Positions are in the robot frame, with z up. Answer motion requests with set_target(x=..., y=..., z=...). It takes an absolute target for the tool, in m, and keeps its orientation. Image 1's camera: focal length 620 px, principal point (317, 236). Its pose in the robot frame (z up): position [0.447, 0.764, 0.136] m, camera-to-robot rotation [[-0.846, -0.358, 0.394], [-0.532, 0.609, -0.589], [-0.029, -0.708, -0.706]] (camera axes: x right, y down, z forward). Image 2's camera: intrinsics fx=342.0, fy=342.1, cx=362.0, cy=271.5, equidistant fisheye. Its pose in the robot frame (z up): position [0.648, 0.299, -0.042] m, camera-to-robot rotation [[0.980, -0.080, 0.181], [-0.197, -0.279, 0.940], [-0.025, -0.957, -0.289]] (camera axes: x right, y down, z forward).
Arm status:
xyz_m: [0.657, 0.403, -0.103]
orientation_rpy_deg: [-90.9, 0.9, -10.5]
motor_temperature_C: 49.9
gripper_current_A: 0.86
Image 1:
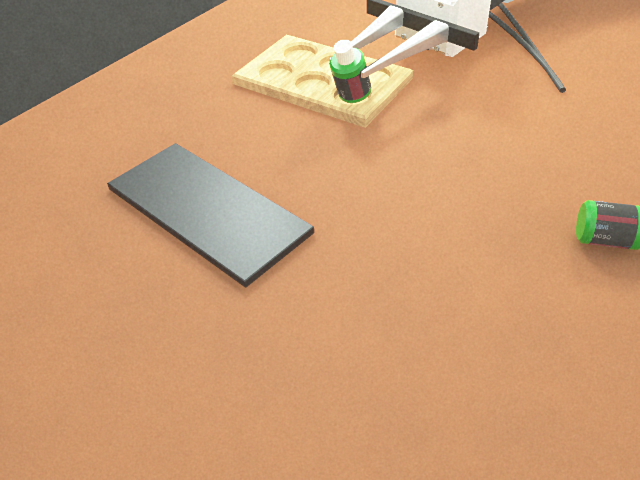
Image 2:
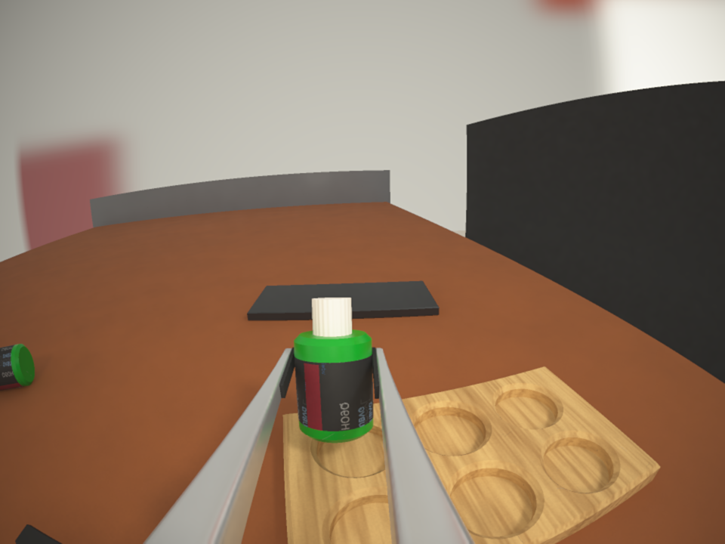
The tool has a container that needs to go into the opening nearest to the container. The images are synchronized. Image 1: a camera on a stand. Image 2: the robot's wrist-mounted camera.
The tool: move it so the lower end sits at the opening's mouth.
set_target(x=0.663, y=0.399, z=-0.108)
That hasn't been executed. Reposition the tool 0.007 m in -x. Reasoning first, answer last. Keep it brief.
Now at [0.657, 0.403, -0.103]
Move by [-0.007, 0.000, 0.000]
x: 0.657 - 0.007 = 0.650
y: 0.403 + 0.000 = 0.403
z: -0.103 + 0.000 = -0.103
Answer: set_target(x=0.650, y=0.403, z=-0.103)
